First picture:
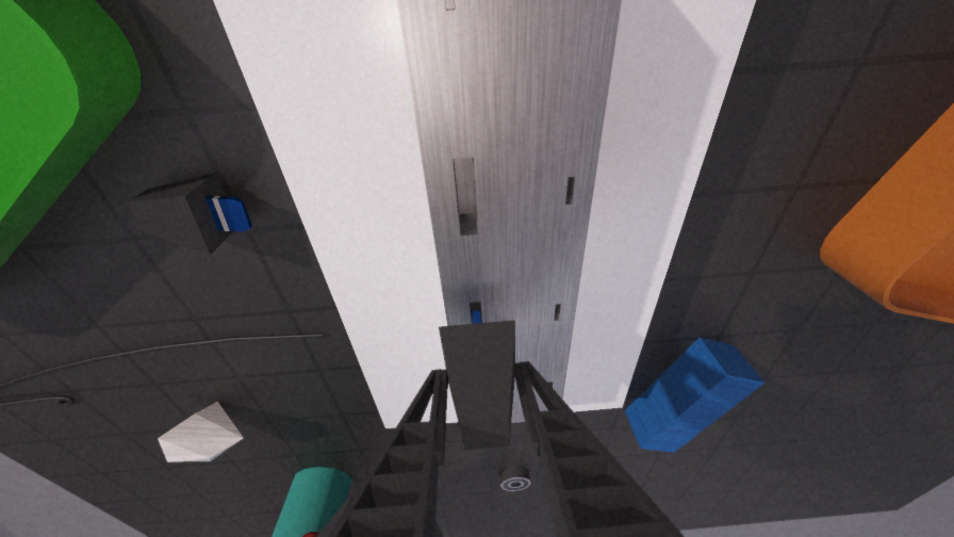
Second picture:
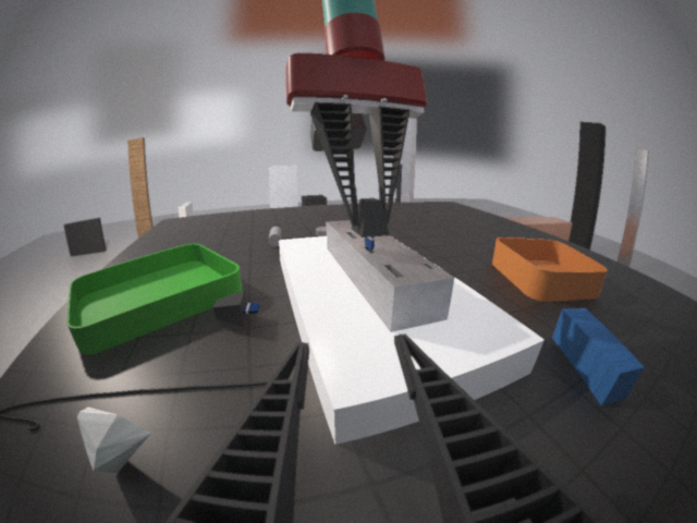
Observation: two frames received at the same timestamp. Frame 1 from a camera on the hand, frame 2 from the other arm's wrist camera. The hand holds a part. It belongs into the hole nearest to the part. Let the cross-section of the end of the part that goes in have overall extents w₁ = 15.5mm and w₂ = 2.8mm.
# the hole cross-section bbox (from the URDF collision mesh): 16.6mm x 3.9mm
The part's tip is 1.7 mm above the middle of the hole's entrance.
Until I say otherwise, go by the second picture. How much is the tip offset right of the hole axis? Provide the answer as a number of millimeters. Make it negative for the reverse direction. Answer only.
0.0

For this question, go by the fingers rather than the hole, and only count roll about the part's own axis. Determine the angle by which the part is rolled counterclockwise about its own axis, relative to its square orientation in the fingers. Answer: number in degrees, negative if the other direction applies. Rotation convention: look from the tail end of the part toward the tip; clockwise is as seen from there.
0.0
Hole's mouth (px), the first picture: [476, 319]
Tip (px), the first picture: [476, 322]
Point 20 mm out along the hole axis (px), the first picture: [480, 365]
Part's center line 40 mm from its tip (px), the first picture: [486, 432]
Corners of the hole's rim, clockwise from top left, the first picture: [469, 302], [480, 301], [483, 334], [472, 335]
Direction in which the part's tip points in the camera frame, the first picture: [-0.06, -0.60, 0.80]
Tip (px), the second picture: [369, 247]
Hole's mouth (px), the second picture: [369, 249]
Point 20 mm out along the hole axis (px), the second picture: [369, 226]
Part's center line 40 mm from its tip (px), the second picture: [370, 200]
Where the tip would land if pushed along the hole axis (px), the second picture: [369, 249]
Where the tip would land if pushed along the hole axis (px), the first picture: [476, 319]

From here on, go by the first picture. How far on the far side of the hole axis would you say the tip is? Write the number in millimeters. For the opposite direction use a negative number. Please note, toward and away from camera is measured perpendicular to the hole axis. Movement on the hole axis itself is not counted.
0.0
